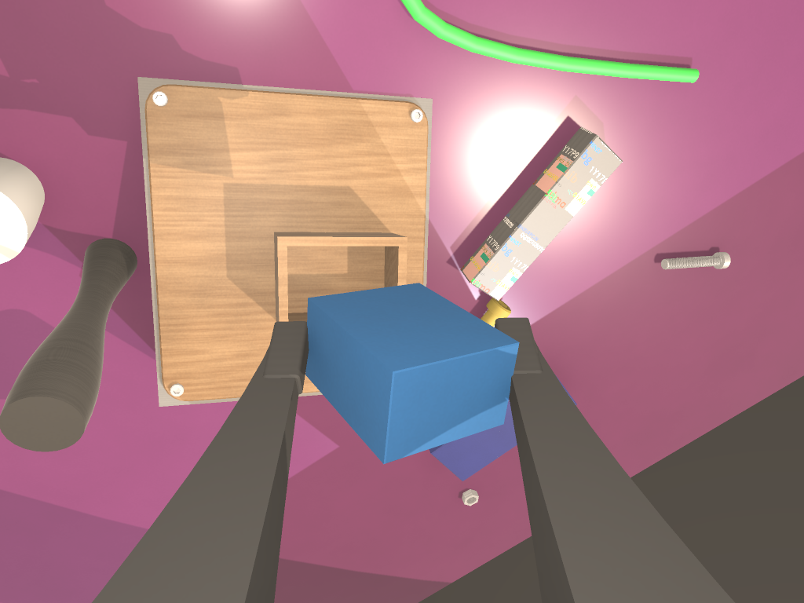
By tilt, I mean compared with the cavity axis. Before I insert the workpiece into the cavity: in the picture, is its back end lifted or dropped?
Dropped
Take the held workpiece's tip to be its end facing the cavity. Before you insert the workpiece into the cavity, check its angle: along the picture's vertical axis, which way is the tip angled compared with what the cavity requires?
Up
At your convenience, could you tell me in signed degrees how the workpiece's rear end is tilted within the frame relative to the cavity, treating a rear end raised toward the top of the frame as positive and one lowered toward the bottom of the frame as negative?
-12°
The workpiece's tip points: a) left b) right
a
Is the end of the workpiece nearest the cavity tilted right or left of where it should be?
left
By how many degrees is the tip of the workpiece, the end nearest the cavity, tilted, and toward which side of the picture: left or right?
17° to the left
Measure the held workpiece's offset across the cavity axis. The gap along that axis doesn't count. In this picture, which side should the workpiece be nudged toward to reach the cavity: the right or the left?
It should be nudged toward the right.
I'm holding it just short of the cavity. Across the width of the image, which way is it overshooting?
To the left.
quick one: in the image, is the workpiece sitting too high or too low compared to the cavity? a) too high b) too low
b
